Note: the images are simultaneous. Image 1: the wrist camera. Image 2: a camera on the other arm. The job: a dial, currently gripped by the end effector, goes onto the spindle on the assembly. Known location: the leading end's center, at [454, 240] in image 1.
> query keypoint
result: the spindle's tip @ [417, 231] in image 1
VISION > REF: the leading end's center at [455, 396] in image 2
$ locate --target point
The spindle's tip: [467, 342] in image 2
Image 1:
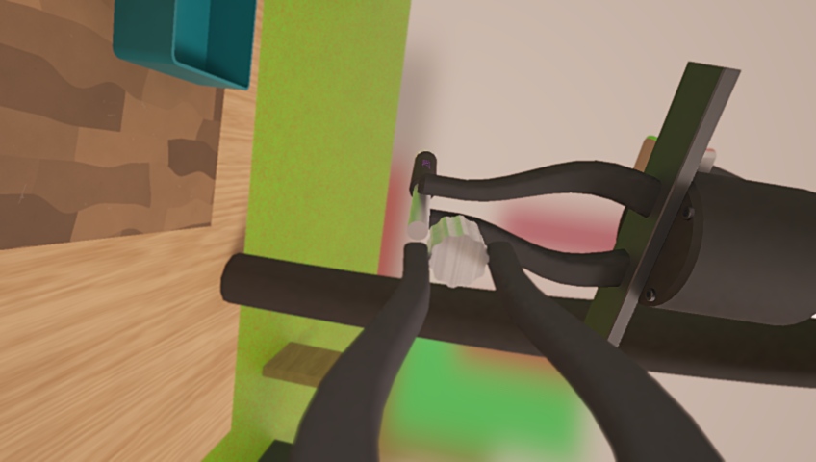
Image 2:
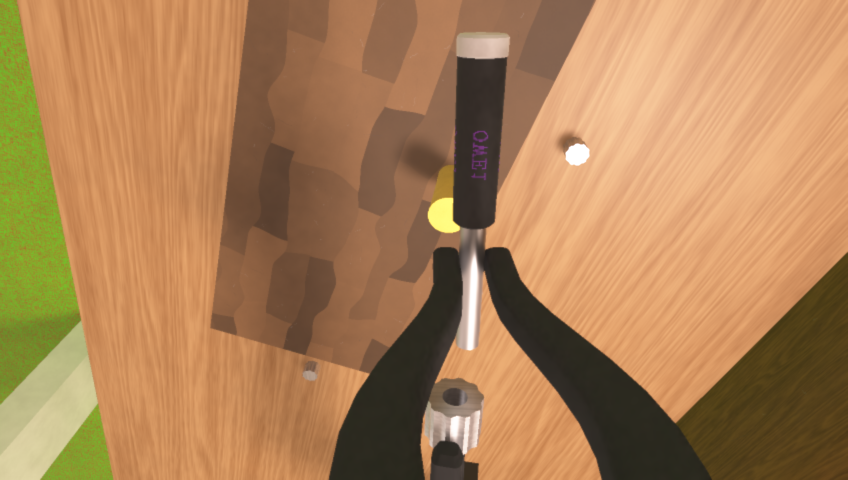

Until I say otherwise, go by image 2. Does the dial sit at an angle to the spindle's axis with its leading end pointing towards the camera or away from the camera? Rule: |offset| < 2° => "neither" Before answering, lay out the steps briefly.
Leading end at [455, 396]
10 mm back along its center line: [453, 422]
If it were straight, that would be at [454, 421]
The difference has a component of 1.7 px towards the camera
At about 2.66 px/mm, that's 1.7 / 2.66 = 0.6 mm
Its back end leans asin(0.6 / 10) = 3° that way, so its leading end points away from the camera
=> Away
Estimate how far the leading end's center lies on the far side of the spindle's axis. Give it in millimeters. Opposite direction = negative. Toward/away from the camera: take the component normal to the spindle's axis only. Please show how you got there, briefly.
Image 2: leading end at [455, 396], spindle at [467, 342]
Image 1: leading end at [454, 240], spindle at [417, 231]
Let g be the gap along the axis, d the offset away from image 2's camera, and s the offset to the right in image 2
s ≈ -2.8 mm
In image 2 it looks 15.7 mm out along the axis: 0.78 g - 0.63 d - 0.01 s = 15.7
In image 1 it looks 11.5 mm across the axis (right is positive): -1.0 d + 0.05 s = 11.5
Solving: g = 10.7 mm, d = -11.6 mm
=> -11.6
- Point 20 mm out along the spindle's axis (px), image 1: [414, 259]
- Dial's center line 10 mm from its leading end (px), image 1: [457, 255]
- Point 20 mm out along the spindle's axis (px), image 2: [464, 391]
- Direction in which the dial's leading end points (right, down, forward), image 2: [0.03, -0.92, -0.40]
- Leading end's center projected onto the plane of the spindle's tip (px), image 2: [456, 368]
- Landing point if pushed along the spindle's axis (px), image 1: [453, 226]
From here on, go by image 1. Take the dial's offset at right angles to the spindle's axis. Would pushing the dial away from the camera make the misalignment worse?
No
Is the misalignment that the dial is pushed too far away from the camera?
No
